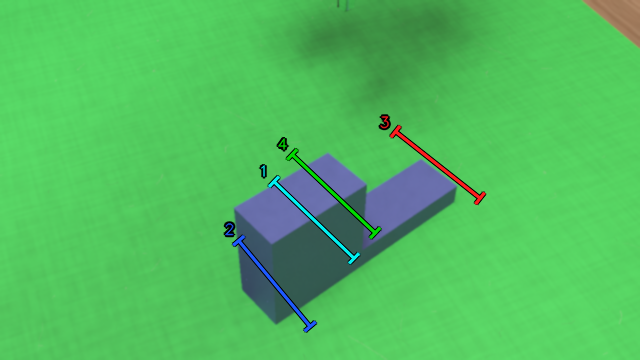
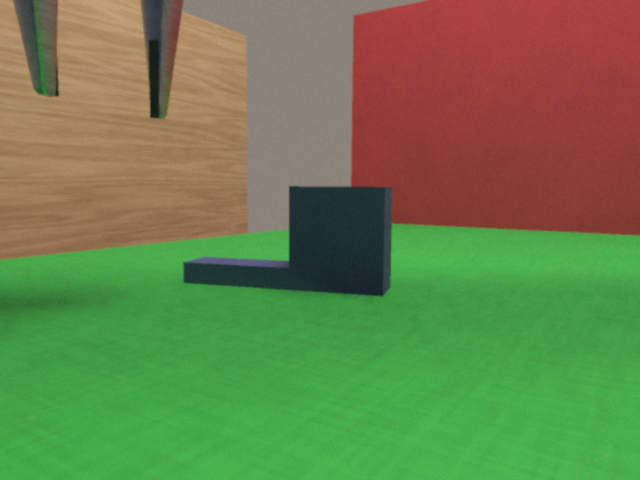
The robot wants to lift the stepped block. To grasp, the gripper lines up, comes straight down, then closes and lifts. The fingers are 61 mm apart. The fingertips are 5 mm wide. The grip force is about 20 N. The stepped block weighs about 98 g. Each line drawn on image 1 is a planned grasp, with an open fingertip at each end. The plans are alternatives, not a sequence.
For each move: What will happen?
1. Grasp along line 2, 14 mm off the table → It's held firmly, and lifts cleanly.
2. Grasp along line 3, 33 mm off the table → The fingers miss it, and close on air.
